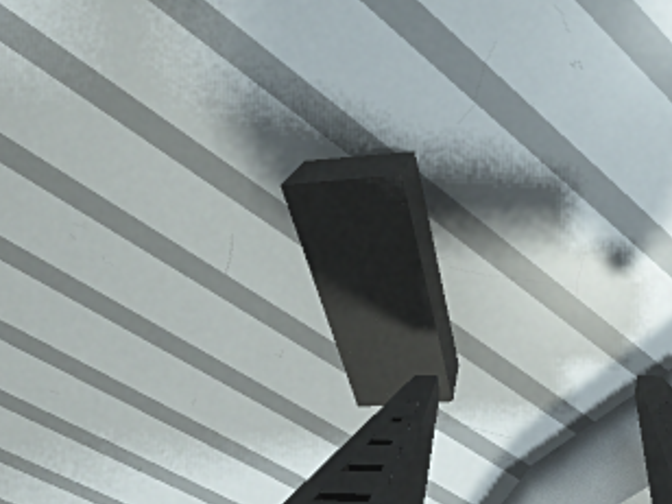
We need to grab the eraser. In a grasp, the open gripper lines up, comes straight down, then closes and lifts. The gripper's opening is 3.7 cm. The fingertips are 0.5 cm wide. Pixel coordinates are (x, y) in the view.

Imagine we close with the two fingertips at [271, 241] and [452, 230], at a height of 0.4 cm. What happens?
It's held firmly, and lifts cleanly.
